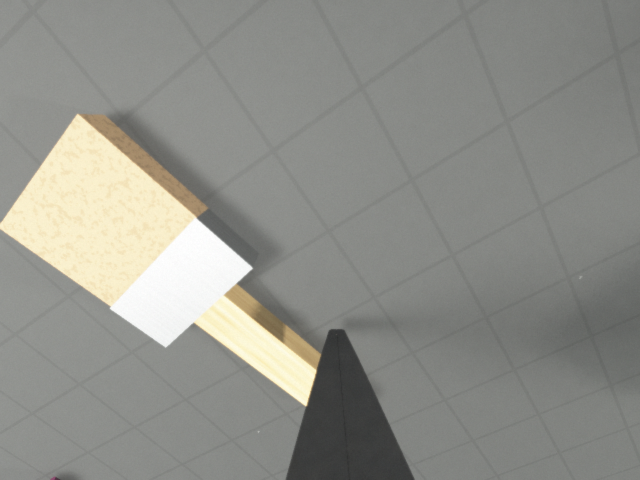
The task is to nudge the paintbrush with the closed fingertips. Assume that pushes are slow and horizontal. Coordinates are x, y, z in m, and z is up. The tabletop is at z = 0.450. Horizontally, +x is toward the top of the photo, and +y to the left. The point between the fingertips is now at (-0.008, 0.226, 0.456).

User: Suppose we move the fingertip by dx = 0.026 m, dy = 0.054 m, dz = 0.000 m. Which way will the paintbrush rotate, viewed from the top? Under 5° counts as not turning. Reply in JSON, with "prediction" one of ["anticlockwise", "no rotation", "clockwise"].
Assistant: {"prediction": "no rotation"}

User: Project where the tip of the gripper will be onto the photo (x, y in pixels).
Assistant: (201, 281)

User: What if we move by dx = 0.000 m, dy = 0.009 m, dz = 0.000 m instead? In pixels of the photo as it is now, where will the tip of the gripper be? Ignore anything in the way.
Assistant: (316, 335)

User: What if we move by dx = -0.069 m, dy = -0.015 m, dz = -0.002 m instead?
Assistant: (362, 437)

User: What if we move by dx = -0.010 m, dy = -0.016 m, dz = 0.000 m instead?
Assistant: (372, 353)

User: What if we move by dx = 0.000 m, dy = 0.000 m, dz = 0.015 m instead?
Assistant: (338, 360)
